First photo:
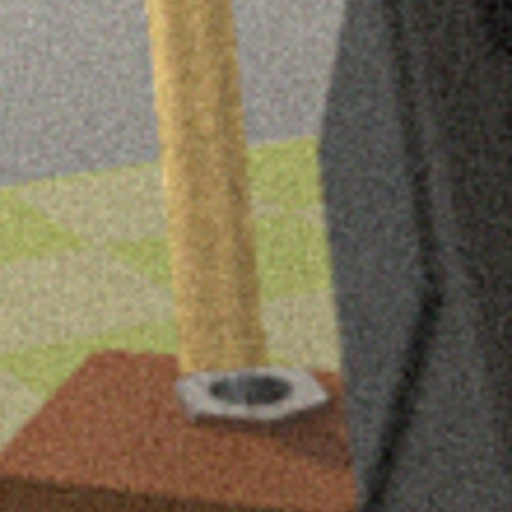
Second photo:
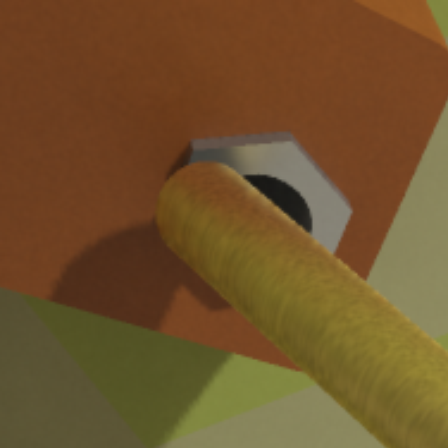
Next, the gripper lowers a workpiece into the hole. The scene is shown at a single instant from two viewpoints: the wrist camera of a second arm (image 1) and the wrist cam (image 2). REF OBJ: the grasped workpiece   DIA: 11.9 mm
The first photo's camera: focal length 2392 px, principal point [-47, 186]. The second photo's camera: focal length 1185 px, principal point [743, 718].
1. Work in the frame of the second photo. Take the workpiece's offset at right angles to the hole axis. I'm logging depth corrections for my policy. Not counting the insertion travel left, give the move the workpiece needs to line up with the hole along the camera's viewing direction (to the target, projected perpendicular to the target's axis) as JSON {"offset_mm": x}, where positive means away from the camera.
{"offset_mm": 5}

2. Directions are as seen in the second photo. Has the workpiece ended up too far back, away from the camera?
No

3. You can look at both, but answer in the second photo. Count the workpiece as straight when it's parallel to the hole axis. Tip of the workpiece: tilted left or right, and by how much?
Left by 24°

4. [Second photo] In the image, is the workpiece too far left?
Yes

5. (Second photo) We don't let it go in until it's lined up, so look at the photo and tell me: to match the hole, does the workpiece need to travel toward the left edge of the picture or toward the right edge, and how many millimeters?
Toward the right edge, 6 mm

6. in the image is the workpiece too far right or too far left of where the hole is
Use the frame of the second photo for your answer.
too far left
